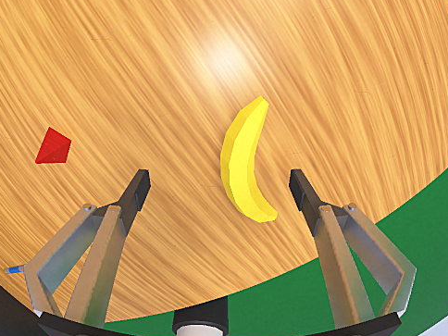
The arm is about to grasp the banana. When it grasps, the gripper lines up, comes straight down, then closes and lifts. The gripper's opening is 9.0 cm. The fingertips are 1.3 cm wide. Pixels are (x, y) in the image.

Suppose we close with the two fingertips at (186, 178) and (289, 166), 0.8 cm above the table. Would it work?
Yes
